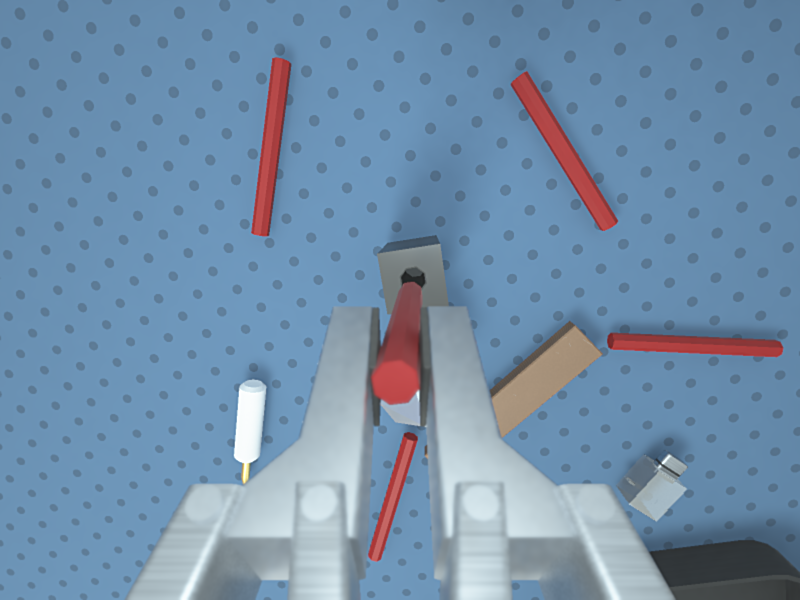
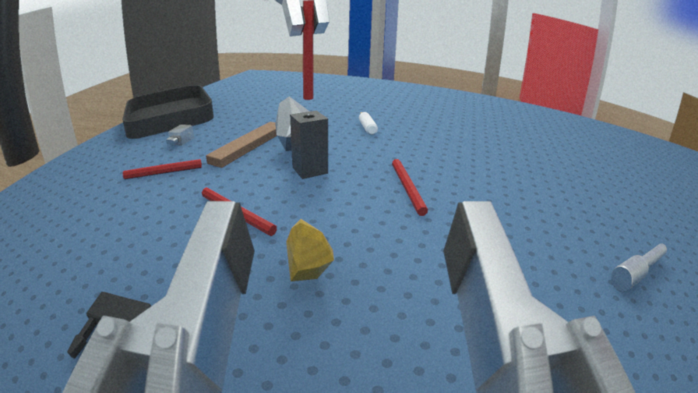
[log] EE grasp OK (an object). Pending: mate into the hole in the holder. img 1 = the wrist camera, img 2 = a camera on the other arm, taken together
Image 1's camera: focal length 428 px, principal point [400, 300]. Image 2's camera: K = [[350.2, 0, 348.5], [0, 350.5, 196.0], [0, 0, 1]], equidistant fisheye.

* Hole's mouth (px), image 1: [413, 280]
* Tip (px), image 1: [410, 293]
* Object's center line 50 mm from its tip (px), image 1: [403, 335]
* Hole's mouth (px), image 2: [308, 116]
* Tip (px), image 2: [308, 98]
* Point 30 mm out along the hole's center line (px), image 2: [308, 80]
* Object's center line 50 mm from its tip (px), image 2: [308, 36]
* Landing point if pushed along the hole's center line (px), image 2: [308, 115]
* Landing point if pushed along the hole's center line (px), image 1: [411, 285]
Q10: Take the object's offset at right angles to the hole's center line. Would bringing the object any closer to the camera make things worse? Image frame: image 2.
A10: No
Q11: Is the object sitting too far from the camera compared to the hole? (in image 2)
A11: Yes
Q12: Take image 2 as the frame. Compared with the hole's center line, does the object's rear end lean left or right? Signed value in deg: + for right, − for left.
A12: 0.2
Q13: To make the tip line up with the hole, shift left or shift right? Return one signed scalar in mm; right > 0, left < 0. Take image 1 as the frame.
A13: 0.5
